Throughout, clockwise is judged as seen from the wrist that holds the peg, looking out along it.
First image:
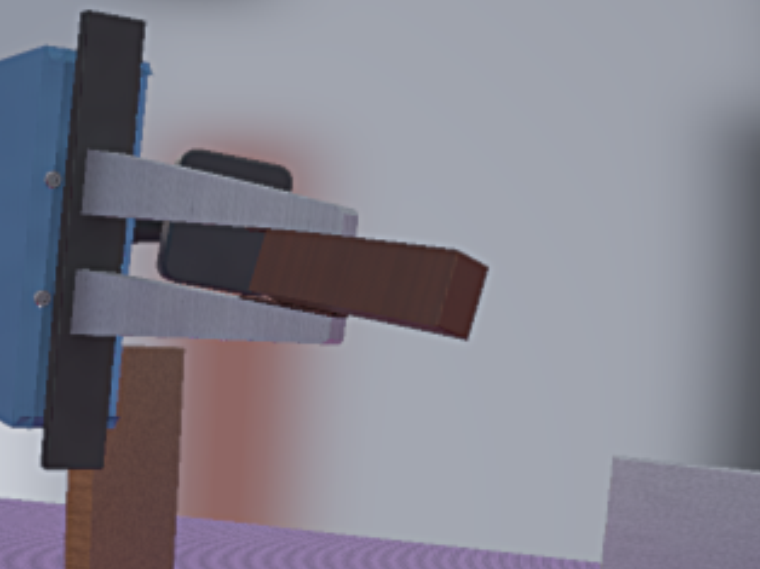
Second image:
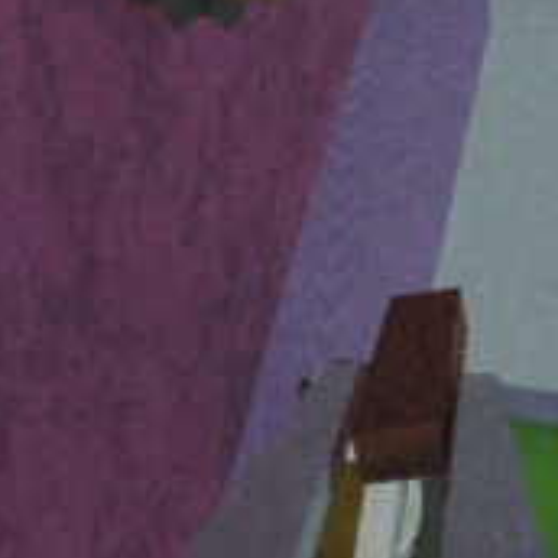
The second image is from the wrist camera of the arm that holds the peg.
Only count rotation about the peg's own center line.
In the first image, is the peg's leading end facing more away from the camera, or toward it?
Toward
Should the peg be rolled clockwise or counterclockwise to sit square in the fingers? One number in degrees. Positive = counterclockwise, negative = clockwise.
-13
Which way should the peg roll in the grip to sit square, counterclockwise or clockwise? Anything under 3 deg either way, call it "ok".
Clockwise
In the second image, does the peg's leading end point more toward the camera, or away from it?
Away
